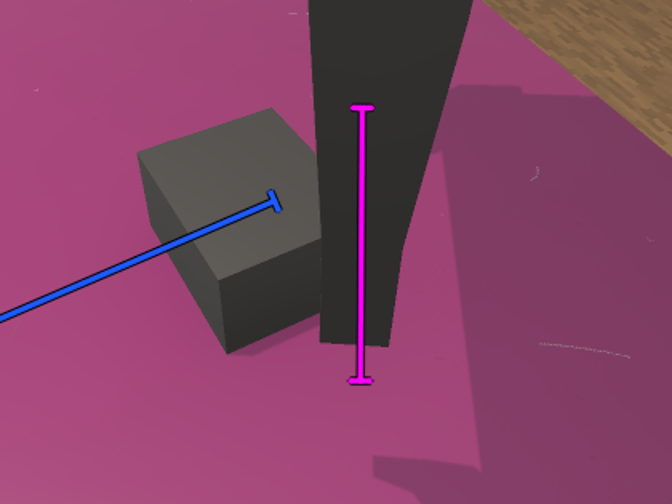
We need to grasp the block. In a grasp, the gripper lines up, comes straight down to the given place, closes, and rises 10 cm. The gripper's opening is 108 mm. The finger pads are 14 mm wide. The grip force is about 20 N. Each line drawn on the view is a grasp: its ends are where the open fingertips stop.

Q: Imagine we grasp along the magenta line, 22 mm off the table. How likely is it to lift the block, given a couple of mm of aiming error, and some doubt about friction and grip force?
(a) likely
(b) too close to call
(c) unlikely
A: c
